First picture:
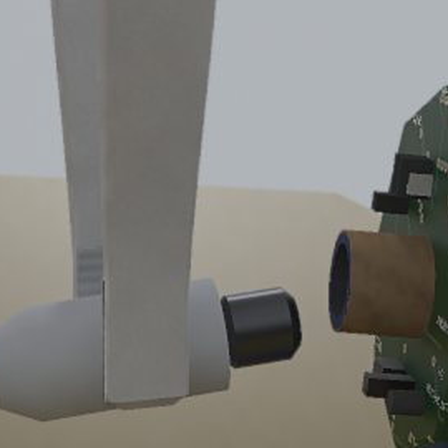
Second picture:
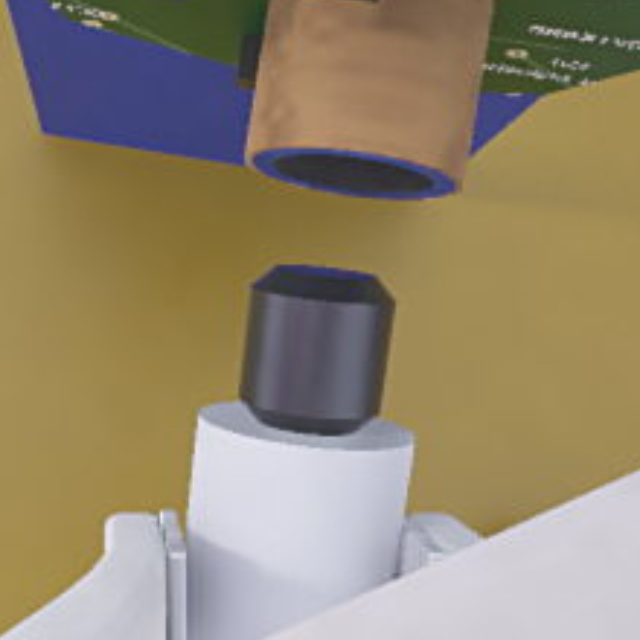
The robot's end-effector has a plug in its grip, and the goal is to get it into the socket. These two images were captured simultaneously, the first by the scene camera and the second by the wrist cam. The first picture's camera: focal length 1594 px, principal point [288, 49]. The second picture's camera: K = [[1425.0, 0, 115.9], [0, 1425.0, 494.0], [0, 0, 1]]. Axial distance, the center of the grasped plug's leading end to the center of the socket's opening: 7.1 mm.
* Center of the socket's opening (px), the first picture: [339, 280]
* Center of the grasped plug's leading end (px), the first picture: [295, 320]
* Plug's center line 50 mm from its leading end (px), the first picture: [12, 367]
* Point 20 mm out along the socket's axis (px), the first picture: [229, 271]
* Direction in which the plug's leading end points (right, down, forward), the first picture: [0.97, -0.12, 0.21]
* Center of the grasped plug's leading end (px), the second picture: [326, 271]
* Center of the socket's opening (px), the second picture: [352, 174]
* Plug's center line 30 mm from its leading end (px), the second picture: [284, 589]
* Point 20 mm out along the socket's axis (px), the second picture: [313, 411]
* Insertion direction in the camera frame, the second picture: [0.16, -0.99, -0.03]
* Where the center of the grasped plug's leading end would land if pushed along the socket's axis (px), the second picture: [339, 192]
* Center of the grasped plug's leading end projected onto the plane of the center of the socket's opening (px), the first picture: [334, 324]
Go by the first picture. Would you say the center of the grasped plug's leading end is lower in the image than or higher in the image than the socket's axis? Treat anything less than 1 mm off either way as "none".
Lower
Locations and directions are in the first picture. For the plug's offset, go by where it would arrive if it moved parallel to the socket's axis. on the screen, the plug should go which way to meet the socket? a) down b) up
b
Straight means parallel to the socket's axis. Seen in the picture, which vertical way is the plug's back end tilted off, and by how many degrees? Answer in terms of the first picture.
Down, 13°
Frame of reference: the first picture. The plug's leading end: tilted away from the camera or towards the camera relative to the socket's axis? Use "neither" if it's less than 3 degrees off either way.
neither
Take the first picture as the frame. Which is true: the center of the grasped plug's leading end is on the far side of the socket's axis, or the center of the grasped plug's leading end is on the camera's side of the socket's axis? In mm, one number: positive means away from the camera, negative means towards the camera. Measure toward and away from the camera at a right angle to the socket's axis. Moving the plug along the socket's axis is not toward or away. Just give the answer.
1.7
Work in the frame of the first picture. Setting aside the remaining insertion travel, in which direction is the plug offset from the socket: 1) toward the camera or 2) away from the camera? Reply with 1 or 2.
2
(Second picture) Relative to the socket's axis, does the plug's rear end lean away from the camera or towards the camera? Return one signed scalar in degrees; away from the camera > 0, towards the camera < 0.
13
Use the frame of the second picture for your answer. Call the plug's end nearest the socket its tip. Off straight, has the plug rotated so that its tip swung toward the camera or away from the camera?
Toward the camera
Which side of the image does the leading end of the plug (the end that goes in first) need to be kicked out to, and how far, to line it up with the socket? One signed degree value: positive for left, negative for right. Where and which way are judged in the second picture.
-2°
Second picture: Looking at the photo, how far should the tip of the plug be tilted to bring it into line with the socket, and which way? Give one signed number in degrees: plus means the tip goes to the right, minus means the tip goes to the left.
2°
